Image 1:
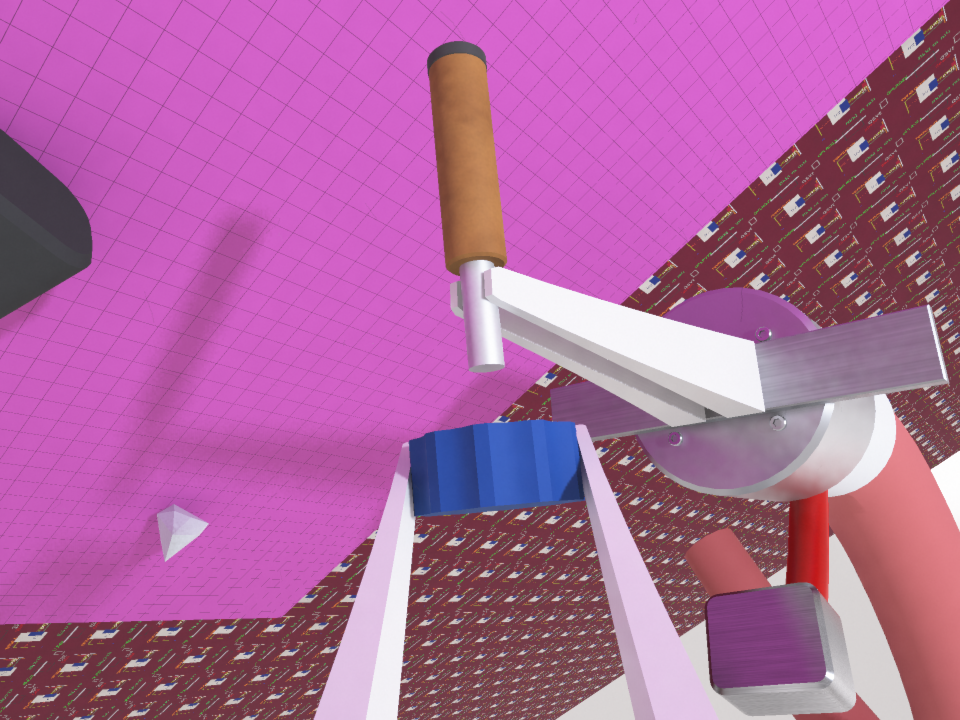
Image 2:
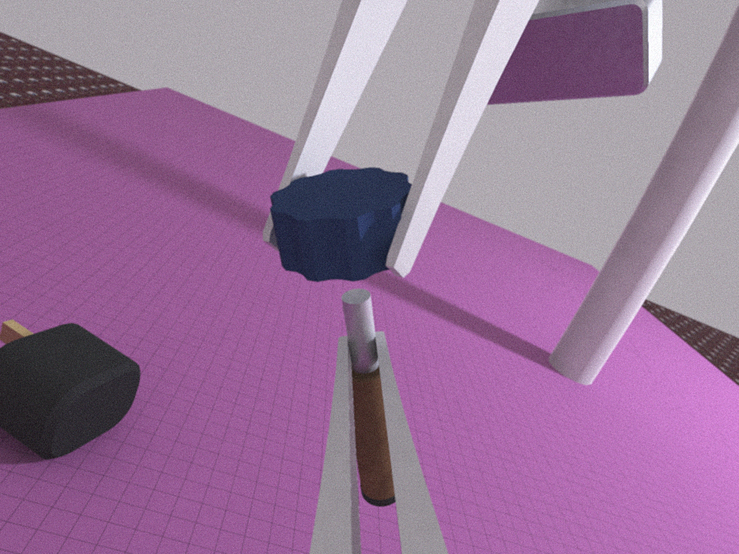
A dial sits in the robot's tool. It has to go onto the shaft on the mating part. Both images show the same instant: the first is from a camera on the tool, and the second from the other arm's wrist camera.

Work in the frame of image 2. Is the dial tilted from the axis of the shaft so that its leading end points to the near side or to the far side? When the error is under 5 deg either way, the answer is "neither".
neither
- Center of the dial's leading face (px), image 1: (493, 434)
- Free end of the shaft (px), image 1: (486, 368)
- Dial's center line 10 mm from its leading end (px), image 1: (498, 488)
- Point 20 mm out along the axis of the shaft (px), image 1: (496, 472)
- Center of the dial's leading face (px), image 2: (349, 247)
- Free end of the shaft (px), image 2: (355, 296)
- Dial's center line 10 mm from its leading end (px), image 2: (343, 206)
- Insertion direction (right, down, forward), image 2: [0.10, 0.87, 0.49]
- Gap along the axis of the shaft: 13 mm
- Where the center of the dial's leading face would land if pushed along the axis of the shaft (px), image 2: (355, 296)
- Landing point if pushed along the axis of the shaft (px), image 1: (486, 368)
